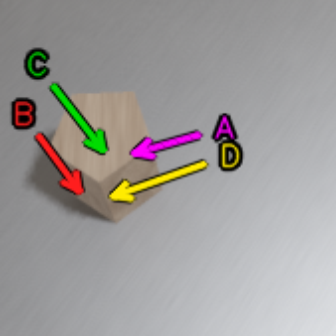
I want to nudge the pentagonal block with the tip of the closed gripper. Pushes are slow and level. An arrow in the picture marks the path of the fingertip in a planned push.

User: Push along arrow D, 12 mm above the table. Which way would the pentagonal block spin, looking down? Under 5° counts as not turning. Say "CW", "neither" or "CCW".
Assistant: CW
